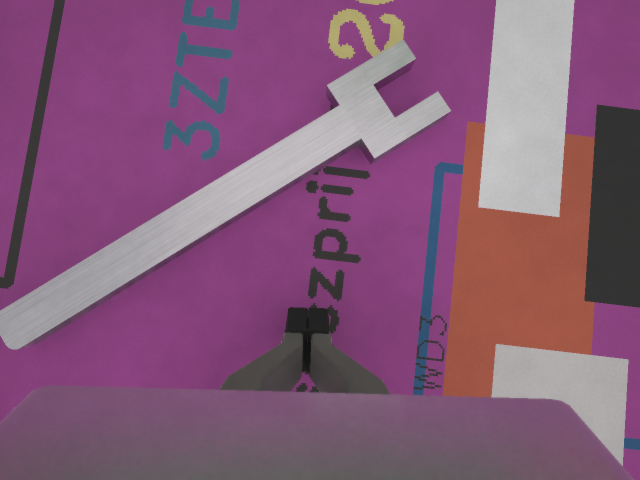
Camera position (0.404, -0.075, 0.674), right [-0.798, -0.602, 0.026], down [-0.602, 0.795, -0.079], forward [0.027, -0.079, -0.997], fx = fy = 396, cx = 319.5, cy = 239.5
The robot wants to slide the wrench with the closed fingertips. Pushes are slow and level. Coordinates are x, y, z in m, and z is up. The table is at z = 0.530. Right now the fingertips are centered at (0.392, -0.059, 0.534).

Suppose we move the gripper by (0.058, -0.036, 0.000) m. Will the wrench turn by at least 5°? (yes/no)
yes
